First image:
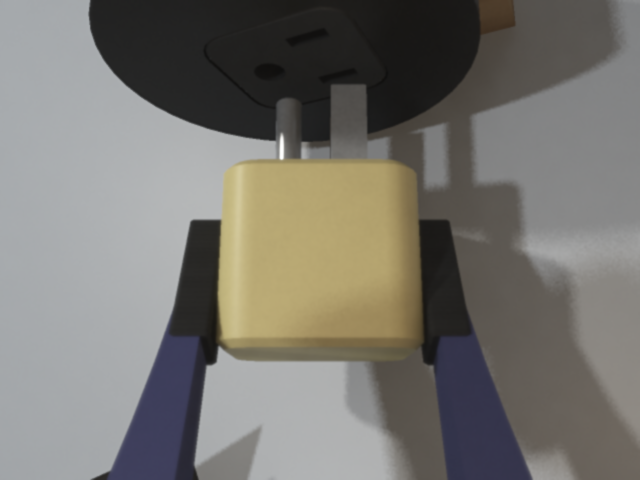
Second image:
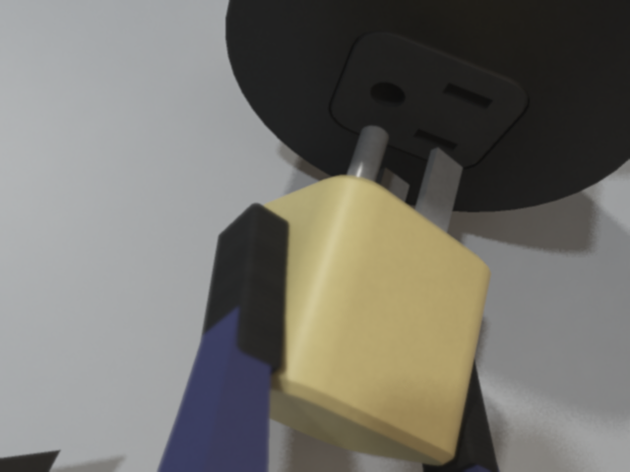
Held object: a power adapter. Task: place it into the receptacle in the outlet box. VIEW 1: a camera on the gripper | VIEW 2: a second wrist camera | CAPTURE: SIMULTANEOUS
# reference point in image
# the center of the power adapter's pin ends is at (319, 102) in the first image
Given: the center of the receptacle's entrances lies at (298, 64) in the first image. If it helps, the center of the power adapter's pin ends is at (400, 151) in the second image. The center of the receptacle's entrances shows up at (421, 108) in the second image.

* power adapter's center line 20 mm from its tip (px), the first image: (319, 201)
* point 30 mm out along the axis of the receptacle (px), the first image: (293, 221)
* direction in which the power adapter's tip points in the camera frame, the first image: [0.00, -0.96, 0.27]
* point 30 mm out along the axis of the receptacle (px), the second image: (376, 270)
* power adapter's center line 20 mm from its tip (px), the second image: (369, 253)
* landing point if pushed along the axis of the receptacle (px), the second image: (403, 137)
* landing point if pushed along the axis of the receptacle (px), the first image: (320, 88)

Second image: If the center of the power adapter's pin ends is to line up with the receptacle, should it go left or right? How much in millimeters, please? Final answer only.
right, 1.5 mm

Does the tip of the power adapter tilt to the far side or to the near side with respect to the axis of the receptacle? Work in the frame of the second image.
near side

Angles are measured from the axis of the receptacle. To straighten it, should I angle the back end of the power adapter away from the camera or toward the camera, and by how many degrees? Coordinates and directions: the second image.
Toward the camera, 2 degrees

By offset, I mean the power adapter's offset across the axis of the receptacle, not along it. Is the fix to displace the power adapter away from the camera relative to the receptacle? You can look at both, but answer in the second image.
No

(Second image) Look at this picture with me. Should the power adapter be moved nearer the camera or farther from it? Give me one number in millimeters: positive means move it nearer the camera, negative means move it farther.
+8.7 mm

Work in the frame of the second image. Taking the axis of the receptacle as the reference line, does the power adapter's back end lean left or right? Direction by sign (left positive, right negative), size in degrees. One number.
1

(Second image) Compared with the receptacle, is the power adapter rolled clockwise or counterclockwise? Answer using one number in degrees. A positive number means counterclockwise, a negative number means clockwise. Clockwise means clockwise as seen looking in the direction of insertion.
-26

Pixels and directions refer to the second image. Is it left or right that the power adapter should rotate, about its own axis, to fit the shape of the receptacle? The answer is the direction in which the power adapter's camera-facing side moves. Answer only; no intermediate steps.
left
